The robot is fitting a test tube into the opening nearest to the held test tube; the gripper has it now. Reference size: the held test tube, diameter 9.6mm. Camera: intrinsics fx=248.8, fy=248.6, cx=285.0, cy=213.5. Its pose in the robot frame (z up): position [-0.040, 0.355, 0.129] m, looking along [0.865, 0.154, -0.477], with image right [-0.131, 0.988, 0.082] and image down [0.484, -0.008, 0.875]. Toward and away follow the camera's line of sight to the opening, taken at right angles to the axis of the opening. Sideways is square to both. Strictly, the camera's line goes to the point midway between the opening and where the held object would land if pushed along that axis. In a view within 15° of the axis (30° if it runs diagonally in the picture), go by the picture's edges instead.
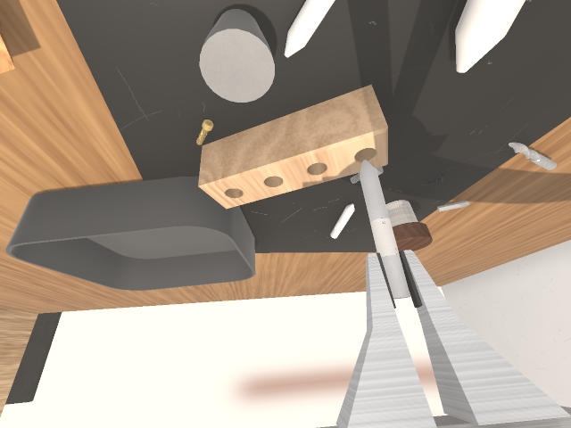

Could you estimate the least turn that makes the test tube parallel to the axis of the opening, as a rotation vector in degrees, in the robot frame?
[1, -5, 0]

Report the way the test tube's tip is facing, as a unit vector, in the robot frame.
[-0.09, -0.01, -1.00]

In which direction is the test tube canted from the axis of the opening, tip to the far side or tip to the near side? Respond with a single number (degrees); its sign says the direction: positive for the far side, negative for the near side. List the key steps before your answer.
Tip at [364, 160]
50 mm back along its center line: [385, 243]
If it were straight, that would be at [389, 240]
The difference has a component of 2.6 px to the far side
At about 0.66 px/mm, that's 2.6 / 0.66 = 3.9 mm
Its rear end leans asin(3.9 / 50) = 4° that way, so its tip points to the near side
=> -4
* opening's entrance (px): [365, 155]
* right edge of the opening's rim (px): [376, 152]
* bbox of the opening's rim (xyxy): [354, 148, 376, 162]
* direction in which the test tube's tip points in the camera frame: [-0.08, -0.91, 0.40]
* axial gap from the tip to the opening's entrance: 1.2 mm
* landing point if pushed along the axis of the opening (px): [364, 159]
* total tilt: 5°
